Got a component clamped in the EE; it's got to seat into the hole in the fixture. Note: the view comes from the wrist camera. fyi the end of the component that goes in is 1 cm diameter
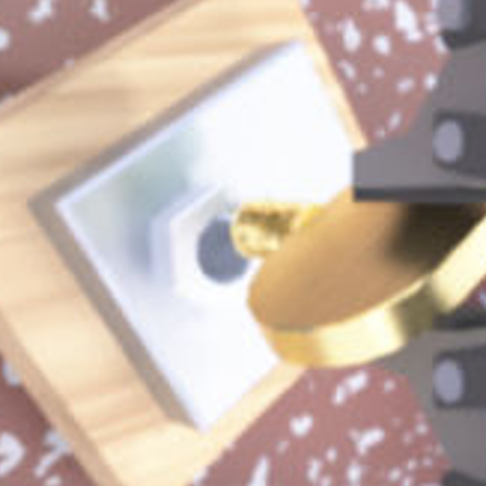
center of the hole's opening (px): [226, 250]
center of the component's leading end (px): [255, 228]
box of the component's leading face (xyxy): [230, 198, 278, 258]
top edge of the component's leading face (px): [258, 198]
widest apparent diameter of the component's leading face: 60 px
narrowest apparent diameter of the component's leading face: 47 px
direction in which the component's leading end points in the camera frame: [-0.72, -0.05, 0.69]
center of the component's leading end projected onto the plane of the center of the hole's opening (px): [244, 227]
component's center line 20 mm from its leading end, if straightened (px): [335, 234]
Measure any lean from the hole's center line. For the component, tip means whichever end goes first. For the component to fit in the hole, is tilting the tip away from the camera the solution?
Yes
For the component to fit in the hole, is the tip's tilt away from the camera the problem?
No
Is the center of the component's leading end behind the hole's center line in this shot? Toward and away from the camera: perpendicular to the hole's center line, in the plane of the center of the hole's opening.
yes
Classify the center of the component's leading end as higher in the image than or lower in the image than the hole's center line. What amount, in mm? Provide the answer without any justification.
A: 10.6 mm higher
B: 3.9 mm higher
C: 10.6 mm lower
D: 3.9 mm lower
B
